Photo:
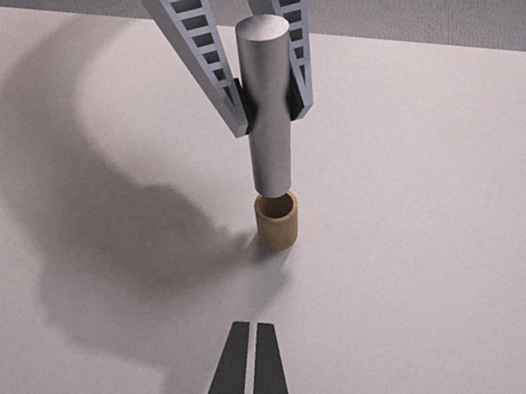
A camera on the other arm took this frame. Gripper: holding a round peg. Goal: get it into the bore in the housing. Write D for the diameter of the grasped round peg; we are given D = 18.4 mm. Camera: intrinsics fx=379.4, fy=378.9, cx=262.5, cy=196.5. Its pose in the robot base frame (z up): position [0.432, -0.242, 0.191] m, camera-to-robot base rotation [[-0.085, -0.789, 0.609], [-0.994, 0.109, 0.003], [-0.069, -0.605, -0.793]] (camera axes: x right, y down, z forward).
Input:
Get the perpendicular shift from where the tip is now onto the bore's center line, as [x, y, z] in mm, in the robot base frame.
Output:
[-1.1, -0.8, 0.0]
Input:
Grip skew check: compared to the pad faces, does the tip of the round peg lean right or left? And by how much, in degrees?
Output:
Left, 1°
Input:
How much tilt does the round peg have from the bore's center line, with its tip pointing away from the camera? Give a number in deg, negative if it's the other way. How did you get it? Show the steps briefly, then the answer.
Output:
If it were straight, the round peg would be seen about 39° from end-on
It's seen about 42° from end-on
Its top leans 42 - 39 = 3° farther from the camera, so its tip points closer to the camera
Answer: -3
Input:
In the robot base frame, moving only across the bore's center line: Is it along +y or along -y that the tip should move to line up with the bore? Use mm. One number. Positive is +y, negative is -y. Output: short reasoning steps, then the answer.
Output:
Move right ≈ 0.8 mm, along [-0.04, -1.00, 0.00]
Move farther from the camera ≈ -1.1 mm, along [1.00, -0.04, 0.00]
y: 0.8 × -1.0 + -1.1 × -0.04 = -0.8 mm
Answer: -0.8
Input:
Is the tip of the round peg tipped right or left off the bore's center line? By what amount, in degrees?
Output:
0°
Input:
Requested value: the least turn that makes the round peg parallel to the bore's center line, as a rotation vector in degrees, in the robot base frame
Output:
[0, -3, 0]
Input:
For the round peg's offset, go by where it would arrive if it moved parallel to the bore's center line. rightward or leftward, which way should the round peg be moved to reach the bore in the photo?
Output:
rightward
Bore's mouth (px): (275, 204)
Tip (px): (272, 183)
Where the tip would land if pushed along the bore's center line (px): (274, 202)
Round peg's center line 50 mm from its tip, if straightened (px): (266, 103)
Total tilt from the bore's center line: 3°
